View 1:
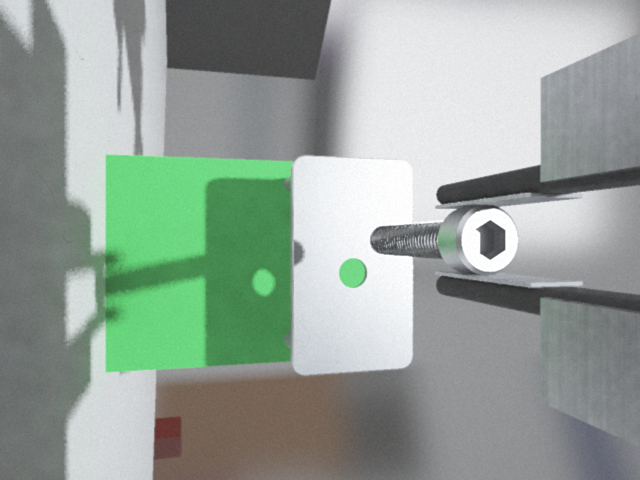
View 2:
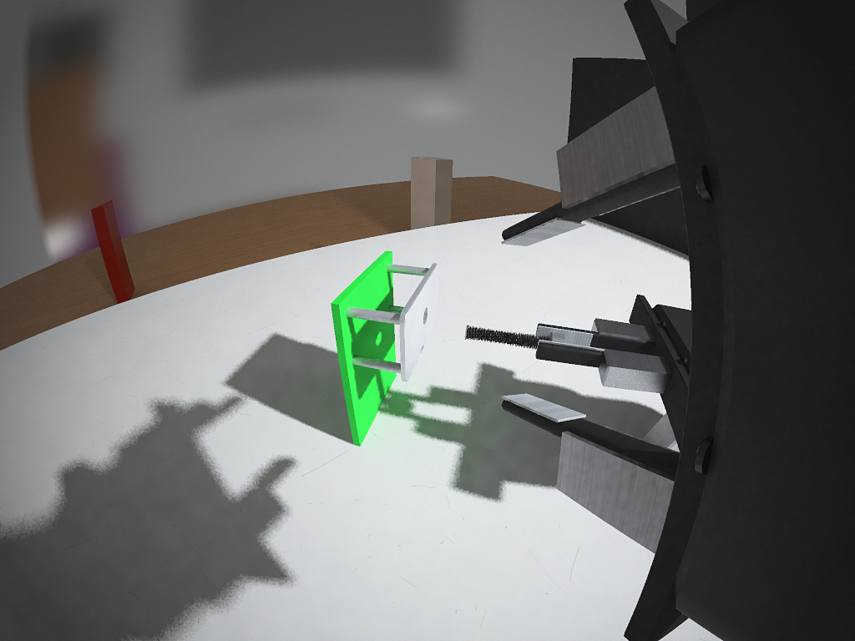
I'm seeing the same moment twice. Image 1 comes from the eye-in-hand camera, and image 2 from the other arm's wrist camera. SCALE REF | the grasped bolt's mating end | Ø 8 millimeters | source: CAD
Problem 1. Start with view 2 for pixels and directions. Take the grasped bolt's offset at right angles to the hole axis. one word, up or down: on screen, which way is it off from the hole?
down
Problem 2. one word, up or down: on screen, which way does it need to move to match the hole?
up
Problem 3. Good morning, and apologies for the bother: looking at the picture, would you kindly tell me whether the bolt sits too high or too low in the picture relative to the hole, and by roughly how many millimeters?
Too low, by 5.1 mm
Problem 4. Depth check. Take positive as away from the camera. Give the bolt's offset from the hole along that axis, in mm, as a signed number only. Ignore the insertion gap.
-8.8
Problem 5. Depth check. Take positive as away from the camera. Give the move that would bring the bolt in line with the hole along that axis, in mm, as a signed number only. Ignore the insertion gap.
+8.8
